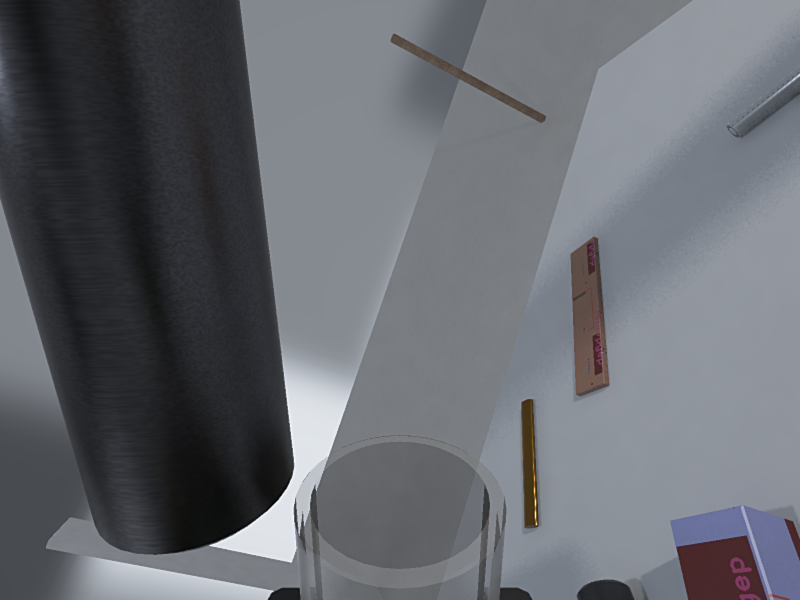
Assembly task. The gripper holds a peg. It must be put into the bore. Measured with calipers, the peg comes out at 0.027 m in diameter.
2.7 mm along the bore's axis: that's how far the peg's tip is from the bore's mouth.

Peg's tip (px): (203,489)
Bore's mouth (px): (399,493)
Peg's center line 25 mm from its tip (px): (172,333)
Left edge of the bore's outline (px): (310,509)
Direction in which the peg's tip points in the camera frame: [0.03, 0.95, 0.31]
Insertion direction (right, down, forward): [0.00, 0.95, 0.30]
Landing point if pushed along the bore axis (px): (205,504)
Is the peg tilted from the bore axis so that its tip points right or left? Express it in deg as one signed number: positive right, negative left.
+2
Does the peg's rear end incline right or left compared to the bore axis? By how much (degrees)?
Left, 2 degrees
